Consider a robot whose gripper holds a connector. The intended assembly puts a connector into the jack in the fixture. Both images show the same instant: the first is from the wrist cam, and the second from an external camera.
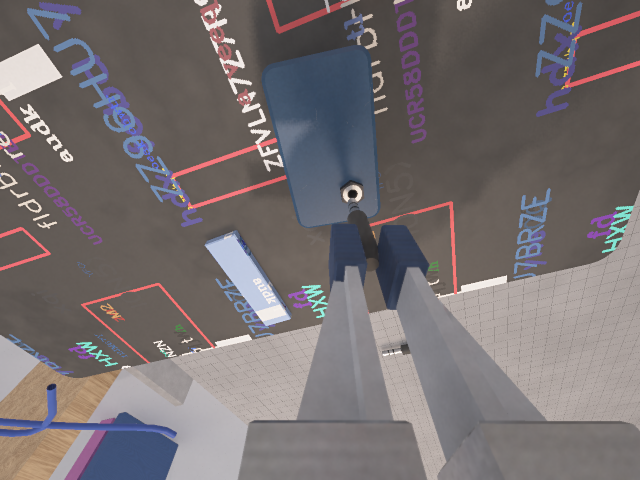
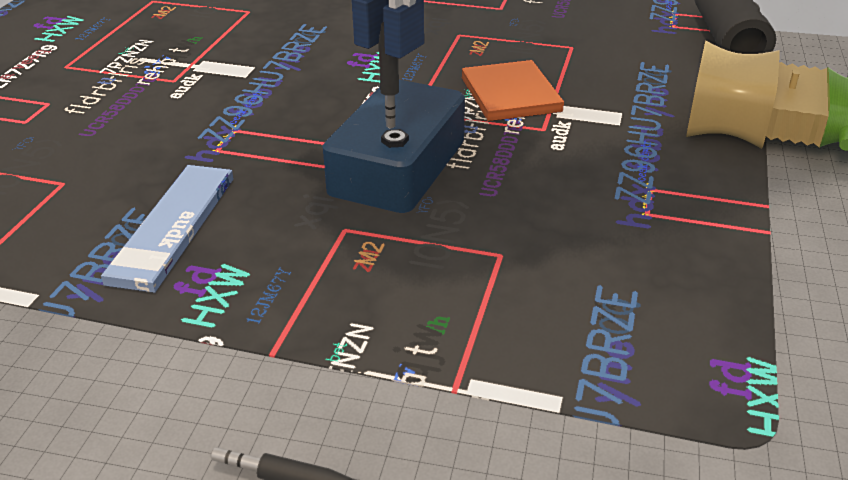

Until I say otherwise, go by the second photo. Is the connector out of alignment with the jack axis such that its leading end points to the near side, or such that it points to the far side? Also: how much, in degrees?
0°
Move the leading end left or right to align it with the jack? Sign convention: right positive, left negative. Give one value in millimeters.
1.3
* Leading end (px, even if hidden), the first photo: (351, 201)
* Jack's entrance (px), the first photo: (352, 194)
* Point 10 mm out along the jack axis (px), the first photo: (355, 205)
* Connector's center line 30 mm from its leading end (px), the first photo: (364, 245)
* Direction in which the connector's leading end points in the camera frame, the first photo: [-0.01, -0.53, 0.85]
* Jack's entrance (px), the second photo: (394, 135)
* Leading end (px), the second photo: (390, 126)
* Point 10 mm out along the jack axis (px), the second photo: (394, 110)
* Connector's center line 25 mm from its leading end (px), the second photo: (388, 61)
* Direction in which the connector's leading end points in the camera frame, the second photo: [0.01, 0.80, 0.60]
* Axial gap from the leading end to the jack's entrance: 4.1 mm
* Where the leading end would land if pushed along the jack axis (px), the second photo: (391, 136)
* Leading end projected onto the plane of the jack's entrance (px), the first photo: (350, 197)
